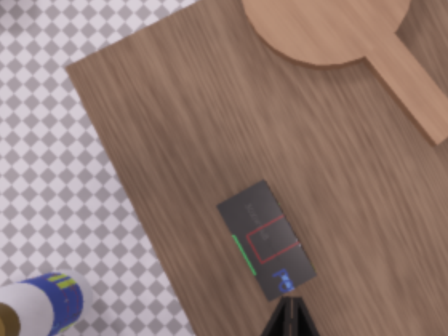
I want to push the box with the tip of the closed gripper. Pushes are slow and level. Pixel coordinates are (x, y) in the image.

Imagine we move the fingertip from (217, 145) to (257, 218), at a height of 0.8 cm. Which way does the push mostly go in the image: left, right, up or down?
down

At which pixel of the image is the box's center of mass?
(267, 238)

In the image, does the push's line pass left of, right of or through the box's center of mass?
Through it

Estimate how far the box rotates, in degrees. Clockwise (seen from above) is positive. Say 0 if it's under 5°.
0
